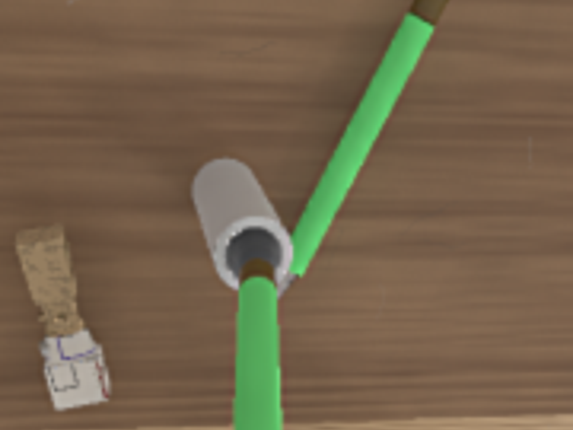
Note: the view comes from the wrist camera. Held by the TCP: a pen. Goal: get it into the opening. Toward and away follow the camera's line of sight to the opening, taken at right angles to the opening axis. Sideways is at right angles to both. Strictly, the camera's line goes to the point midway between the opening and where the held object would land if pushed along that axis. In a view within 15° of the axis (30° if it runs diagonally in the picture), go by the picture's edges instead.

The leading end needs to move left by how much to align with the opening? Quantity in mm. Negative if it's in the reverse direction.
-1.0
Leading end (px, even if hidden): (257, 273)
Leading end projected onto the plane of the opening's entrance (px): (253, 263)
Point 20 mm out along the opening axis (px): (265, 281)
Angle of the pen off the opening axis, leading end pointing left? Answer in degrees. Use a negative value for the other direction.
-11
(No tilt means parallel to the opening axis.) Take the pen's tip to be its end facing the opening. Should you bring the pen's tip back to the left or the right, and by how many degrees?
The left, 11°
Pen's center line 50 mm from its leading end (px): (257, 374)
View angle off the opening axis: 21 deg
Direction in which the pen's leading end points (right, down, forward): [0.00, -0.58, 0.82]
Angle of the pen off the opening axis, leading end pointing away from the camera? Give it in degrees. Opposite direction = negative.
-2
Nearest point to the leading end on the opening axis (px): (258, 265)
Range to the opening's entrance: 24.7 cm
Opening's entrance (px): (253, 255)
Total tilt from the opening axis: 11 deg
